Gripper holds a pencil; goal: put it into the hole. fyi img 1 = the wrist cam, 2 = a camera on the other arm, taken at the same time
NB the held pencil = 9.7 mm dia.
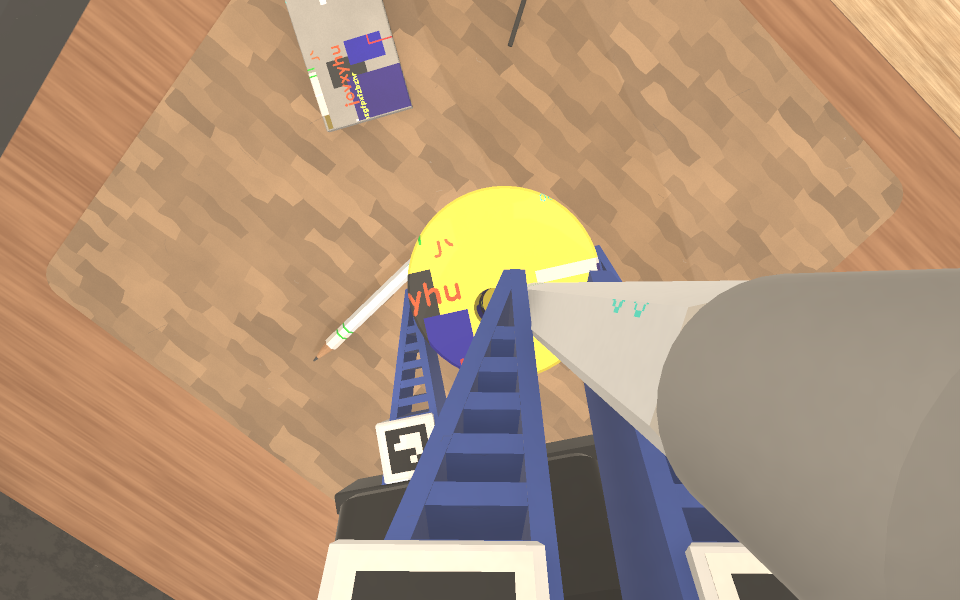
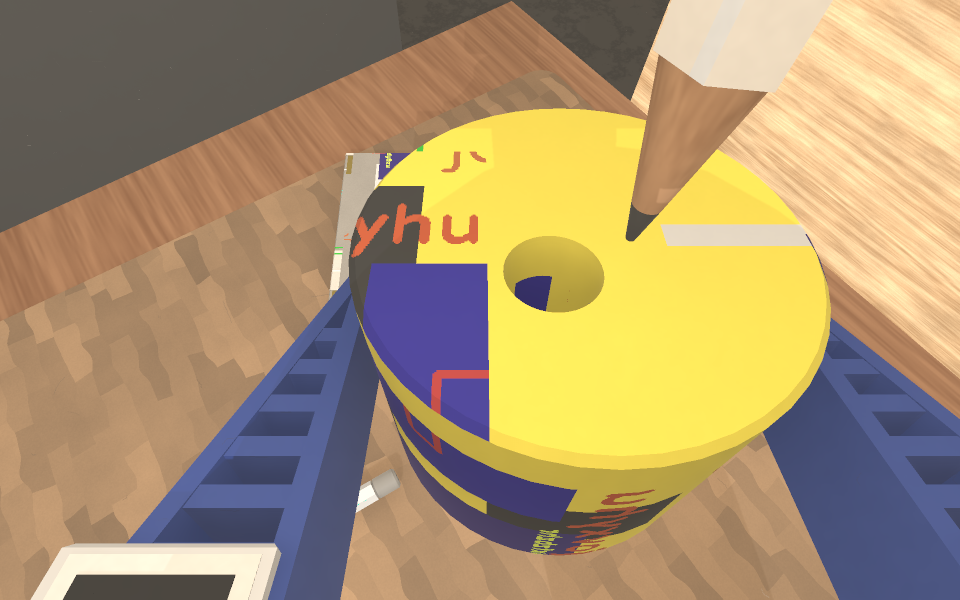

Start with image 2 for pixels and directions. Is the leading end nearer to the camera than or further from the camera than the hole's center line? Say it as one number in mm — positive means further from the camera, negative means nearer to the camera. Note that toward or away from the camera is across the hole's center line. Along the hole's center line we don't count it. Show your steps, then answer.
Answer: Leading end at (630, 238), hole at (553, 271)
Gap along the axis ≈ 4.5 mm
Pushed straight in, it lands at (619, 267)
Its miss has a component of 19.8 px further from the camera
Scale that way ≈ 6.95 px/mm
Offset = 19.8 / 6.95 = 2.8 mm
Answer: 2.8
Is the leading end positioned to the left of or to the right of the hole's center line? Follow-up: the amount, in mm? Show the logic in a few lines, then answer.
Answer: Leading end at (630, 238), hole at (553, 271)
Gap along the axis ≈ 4.5 mm
Pushed straight in, it lands at (619, 267)
Its miss has a component of 62.9 px to the right
Scale that way ≈ 9.53 px/mm
Offset = 62.9 / 9.53 = 6.6 mm
Answer: Right, 6.6 mm
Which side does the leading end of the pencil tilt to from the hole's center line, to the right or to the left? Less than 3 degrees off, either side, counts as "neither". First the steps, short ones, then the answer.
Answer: Leading end at (630, 238)
10 mm back along its center line: (671, 154)
If it were straight, that would be at (659, 153)
The difference has a component of 11.7 px to the right
At about 12.48 px/mm, that's 11.7 / 12.48 = 0.9 mm
Its back end leans asin(0.9 / 10) = 5° that way, so its leading end points to the left
Answer: Left
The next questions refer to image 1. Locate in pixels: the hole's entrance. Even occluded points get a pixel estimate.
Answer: (493, 307)
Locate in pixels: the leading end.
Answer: (518, 300)
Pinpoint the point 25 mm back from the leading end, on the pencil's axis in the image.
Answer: (529, 304)
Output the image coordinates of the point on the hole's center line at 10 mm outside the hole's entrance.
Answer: (491, 310)
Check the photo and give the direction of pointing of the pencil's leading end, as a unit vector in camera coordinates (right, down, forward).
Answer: [-0.01, -0.03, 1.00]
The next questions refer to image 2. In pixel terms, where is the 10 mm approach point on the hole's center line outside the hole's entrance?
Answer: (566, 199)
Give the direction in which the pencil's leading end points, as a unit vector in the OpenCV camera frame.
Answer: [-0.10, 0.59, 0.80]
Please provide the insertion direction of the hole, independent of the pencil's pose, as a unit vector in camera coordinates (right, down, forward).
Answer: [0.00, 0.60, 0.80]
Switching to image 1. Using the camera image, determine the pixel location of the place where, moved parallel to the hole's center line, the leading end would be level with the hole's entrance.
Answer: (519, 299)
